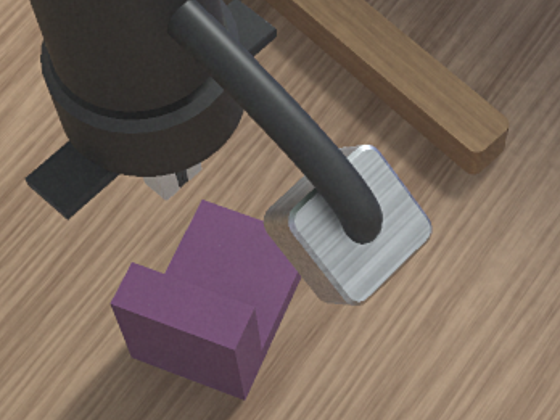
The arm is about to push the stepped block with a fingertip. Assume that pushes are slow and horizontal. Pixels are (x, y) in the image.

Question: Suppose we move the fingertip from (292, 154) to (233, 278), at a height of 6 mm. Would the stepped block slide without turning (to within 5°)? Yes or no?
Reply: Yes
